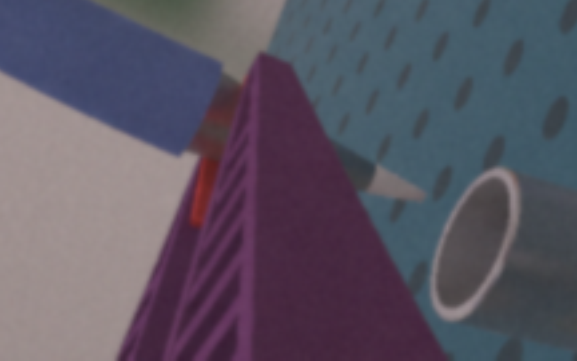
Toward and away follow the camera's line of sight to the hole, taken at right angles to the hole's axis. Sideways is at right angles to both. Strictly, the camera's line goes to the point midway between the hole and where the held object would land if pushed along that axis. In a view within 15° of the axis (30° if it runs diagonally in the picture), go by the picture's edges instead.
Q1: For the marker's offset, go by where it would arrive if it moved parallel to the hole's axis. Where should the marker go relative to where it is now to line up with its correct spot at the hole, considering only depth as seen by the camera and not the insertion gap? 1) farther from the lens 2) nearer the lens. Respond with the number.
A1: 2
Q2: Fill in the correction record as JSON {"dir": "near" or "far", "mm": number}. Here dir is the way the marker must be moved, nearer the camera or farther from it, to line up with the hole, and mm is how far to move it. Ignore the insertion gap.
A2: {"dir": "near", "mm": 6.4}
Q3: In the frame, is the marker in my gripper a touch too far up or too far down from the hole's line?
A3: up
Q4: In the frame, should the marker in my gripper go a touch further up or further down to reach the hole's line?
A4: down
